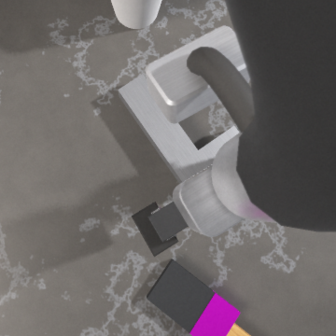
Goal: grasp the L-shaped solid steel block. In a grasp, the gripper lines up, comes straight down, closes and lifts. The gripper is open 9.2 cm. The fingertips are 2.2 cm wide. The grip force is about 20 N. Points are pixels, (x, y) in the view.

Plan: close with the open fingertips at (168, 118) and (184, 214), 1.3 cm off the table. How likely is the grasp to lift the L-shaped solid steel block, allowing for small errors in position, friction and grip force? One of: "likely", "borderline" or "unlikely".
unlikely
